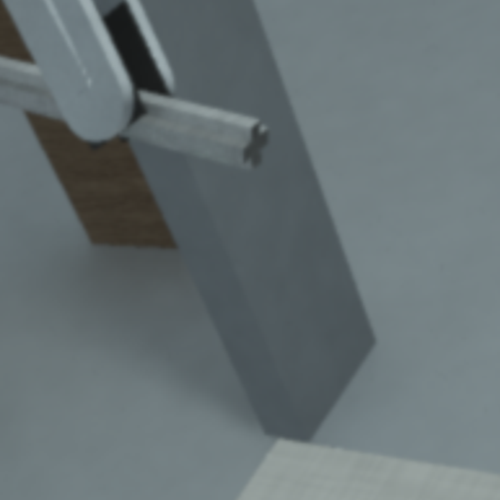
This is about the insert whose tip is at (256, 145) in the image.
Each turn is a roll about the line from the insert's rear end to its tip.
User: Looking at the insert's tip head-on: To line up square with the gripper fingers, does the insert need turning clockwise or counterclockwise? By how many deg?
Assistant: Clockwise, 17.2°
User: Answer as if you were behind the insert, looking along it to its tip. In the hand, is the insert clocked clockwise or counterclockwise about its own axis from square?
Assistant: Clockwise
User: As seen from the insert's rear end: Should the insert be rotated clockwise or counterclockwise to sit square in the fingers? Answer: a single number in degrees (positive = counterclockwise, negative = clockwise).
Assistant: 17.2
